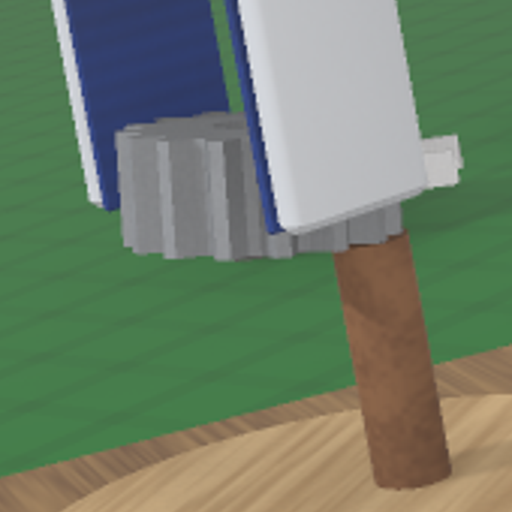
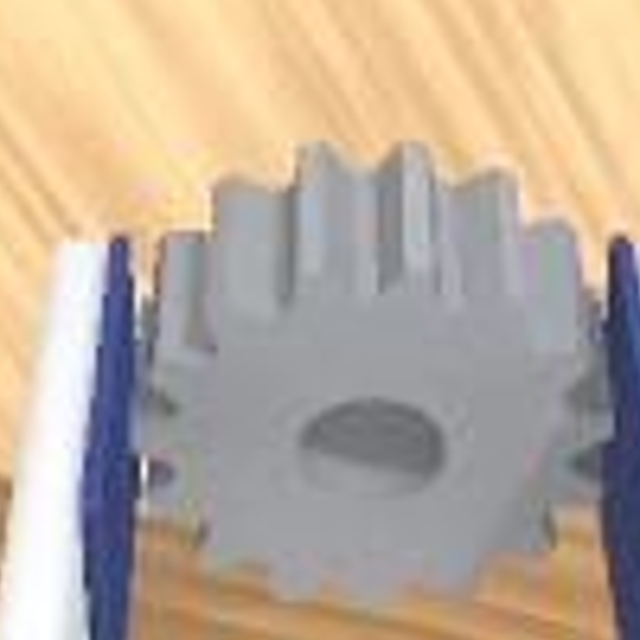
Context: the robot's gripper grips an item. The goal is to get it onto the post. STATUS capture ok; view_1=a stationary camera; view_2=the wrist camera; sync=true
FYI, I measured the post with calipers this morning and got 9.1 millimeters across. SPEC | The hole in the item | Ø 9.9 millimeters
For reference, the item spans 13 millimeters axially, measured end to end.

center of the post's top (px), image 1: (369, 237)
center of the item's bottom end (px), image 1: (262, 236)
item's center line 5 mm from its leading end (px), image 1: (259, 193)
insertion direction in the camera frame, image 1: [0.19, 0.98, 0.05]
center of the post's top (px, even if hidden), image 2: (322, 433)
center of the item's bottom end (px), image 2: (369, 319)
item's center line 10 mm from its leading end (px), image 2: (370, 419)
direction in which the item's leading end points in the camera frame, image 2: [0.01, -0.69, 0.72]
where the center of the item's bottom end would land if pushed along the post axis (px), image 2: (368, 294)
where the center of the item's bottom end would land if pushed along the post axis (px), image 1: (267, 263)
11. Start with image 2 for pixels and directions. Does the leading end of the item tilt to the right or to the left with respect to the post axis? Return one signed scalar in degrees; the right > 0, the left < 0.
1
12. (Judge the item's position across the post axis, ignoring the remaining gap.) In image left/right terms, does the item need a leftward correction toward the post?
Yes
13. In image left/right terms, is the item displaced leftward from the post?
No
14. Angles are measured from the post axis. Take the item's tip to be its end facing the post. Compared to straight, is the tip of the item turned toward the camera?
Yes
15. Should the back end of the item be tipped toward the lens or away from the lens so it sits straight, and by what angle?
Toward the lens, 8°
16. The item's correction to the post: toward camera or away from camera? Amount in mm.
Away from camera, 12.4 mm.
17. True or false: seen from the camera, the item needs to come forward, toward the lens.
False
